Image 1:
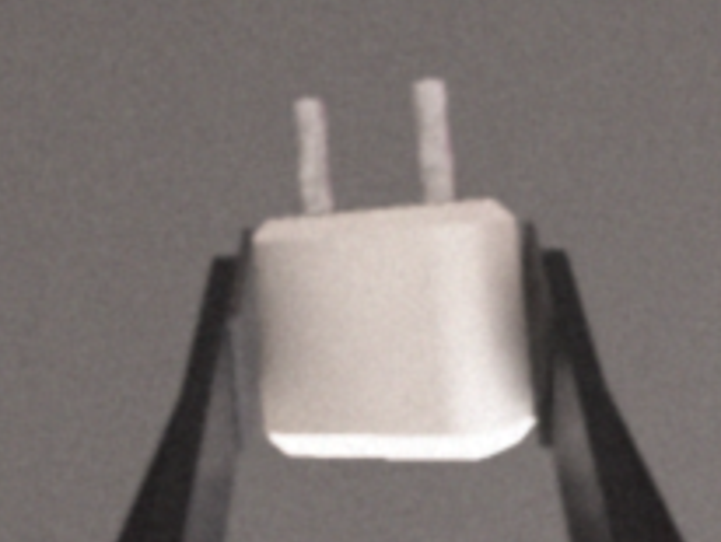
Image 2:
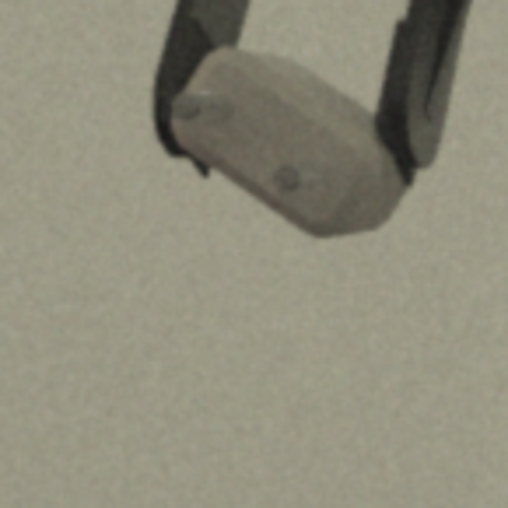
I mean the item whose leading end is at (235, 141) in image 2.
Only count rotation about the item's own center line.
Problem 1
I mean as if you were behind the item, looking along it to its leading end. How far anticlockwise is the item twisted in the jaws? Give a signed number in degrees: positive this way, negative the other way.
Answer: 31
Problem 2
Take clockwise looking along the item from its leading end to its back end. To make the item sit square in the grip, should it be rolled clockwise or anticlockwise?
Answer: anticlockwise
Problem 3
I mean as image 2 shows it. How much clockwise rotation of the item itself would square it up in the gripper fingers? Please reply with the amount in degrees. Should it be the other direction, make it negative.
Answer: -31
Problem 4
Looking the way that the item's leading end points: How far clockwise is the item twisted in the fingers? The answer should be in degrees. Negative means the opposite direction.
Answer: -31
